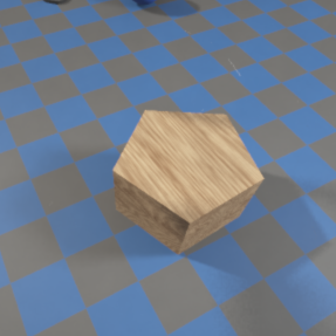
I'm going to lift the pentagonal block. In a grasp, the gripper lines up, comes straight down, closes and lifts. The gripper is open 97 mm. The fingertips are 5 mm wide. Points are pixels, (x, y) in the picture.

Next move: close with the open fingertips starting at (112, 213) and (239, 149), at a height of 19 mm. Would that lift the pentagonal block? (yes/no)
yes
